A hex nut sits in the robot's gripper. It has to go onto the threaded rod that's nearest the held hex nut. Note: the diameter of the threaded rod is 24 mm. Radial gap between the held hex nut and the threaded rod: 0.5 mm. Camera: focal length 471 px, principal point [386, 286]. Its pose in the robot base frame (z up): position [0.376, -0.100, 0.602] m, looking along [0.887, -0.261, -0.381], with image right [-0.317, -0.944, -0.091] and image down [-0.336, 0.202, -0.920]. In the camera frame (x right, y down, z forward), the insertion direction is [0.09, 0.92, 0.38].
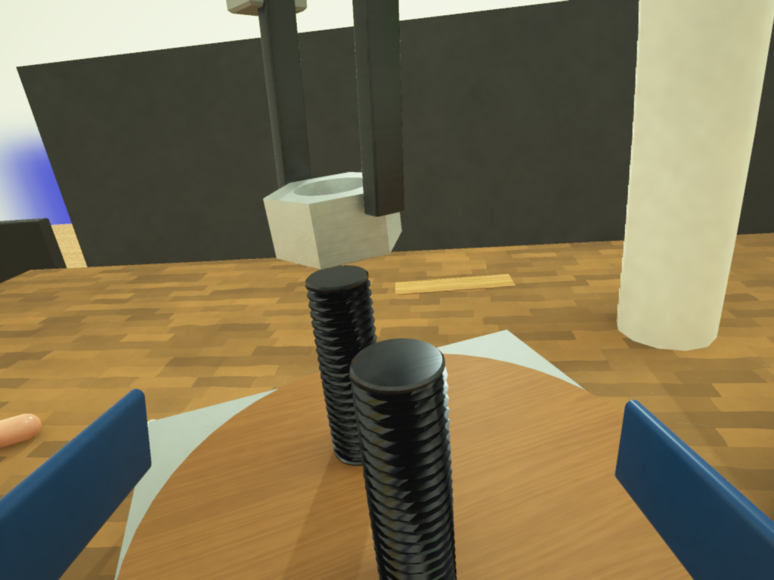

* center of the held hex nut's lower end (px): [341, 245]
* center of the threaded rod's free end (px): [336, 275]
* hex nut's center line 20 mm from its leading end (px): [331, 187]
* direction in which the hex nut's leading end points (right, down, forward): [0.12, 0.91, 0.40]
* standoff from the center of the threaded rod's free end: 12.8 mm
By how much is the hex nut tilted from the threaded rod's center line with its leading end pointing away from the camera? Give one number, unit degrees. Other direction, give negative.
1
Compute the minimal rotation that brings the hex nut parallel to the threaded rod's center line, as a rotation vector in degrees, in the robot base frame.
[2, 1, 0]
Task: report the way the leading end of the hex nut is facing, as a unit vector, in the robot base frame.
[0.01, -0.03, -1.00]
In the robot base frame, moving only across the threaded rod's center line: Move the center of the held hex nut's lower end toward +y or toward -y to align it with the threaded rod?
+y
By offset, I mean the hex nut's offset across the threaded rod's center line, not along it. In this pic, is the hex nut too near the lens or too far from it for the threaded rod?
Too near
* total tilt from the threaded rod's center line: 2°
